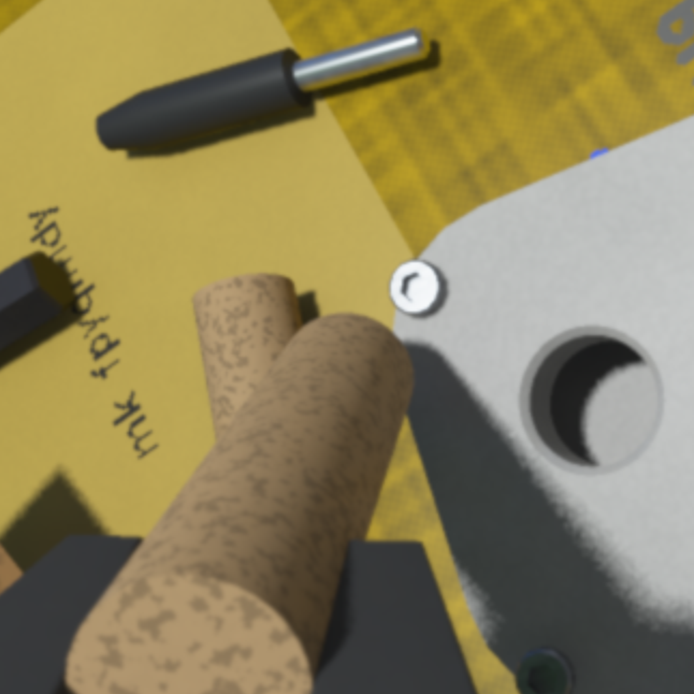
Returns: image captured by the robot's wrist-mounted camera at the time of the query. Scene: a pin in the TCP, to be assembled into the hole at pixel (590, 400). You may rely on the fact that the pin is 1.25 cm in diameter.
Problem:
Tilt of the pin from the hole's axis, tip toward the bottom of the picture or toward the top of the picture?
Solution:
up
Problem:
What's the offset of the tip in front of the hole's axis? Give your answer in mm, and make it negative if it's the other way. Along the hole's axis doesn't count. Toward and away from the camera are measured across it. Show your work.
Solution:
Tip at [347, 377], hole at [590, 400]
Gap along the axis ≈ 9.4 mm
Pushed straight in, it lands at [387, 383]
Its miss has a component of 203.6 px away from the viewer
Scale that way ≈ 9.64 px/mm
Offset = 203.6 / 9.64 = 21.1 mm
=> -21.1
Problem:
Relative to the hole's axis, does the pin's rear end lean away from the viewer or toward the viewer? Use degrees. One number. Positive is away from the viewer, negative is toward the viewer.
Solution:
-20
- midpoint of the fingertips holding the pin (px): [253, 568]
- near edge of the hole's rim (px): [655, 409]
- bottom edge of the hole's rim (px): [580, 466]
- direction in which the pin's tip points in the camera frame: [0.00, -0.25, 0.97]
